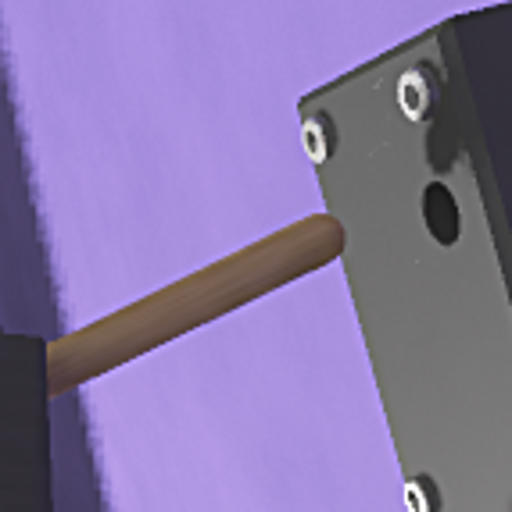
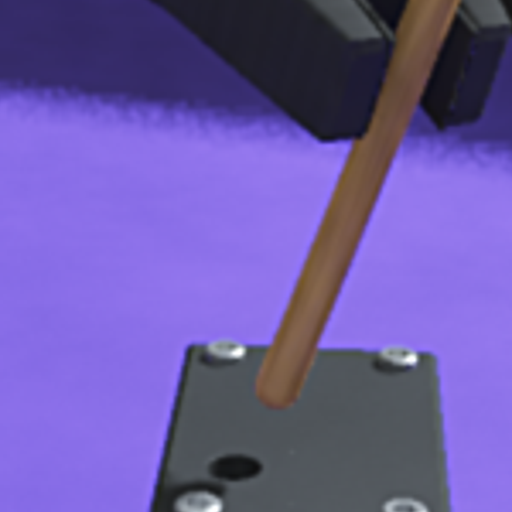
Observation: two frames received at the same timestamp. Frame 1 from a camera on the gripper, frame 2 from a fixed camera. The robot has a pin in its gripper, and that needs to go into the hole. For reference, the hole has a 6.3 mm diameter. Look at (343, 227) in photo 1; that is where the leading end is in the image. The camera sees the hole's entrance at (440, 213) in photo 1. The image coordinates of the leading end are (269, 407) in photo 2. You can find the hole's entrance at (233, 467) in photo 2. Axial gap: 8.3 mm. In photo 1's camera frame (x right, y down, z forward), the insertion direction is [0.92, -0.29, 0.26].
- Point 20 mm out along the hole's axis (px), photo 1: (253, 270)
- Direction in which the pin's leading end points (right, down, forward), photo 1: [0.89, -0.44, -0.09]

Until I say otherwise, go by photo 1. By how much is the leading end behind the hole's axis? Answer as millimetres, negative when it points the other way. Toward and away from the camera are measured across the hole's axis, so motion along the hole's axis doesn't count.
4

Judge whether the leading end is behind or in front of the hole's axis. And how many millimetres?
Behind, 4 mm
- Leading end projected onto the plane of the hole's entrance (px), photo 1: (417, 205)

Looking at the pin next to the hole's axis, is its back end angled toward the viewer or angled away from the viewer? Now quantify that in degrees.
Away, 20°

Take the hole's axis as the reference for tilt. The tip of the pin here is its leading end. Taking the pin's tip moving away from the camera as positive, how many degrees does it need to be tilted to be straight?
20°
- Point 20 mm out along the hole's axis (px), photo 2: (238, 303)
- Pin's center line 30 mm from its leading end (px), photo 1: (65, 363)
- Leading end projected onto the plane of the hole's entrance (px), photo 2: (267, 473)

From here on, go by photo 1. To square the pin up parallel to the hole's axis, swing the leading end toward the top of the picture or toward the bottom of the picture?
Down

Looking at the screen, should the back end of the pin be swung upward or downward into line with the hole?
upward
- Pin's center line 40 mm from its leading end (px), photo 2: (403, 76)
